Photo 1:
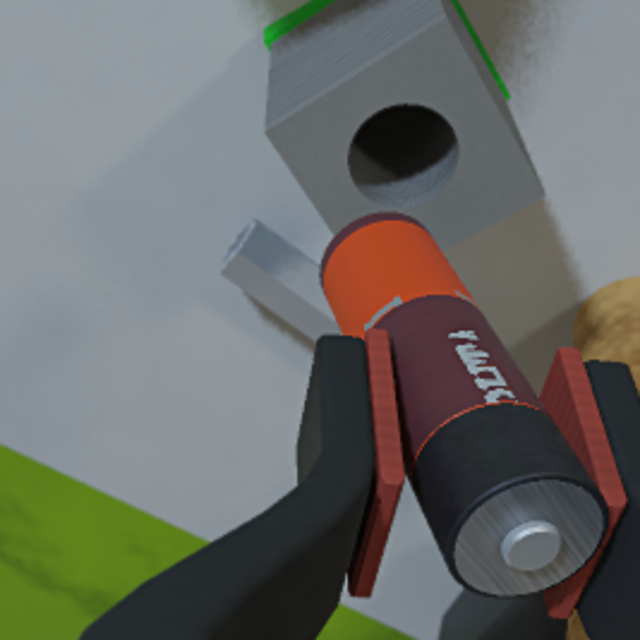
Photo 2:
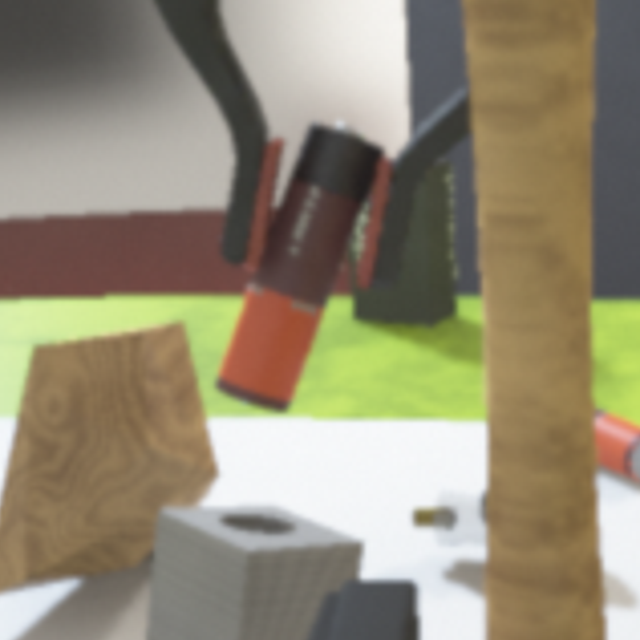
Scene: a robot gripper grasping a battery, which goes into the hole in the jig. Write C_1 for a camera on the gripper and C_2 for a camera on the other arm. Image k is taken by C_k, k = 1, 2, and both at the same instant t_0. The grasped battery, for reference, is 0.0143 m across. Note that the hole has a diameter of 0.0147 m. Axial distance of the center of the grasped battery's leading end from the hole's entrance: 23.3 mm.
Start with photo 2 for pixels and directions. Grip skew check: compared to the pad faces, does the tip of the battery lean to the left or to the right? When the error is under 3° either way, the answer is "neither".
Left

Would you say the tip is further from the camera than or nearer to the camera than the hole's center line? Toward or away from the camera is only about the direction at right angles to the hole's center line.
Nearer

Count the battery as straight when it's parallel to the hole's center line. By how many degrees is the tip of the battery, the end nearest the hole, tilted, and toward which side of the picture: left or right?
12° to the left

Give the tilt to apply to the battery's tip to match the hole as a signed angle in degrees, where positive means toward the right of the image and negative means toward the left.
+12°
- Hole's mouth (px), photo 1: (402, 157)
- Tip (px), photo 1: (376, 264)
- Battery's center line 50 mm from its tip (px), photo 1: (528, 541)
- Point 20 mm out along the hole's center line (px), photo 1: (414, 220)
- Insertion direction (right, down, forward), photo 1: [0.10, -0.58, 0.81]
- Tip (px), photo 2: (250, 400)
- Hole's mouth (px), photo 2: (258, 523)
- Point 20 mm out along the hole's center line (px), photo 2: (271, 417)
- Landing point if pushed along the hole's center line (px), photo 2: (235, 527)
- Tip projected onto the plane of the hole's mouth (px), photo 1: (367, 187)

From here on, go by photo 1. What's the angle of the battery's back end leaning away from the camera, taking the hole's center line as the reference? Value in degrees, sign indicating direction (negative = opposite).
+4

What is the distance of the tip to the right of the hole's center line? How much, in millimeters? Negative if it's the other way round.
-5.2

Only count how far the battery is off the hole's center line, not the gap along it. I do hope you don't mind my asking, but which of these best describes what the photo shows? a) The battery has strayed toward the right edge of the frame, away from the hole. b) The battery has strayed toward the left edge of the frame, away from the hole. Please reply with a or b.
b
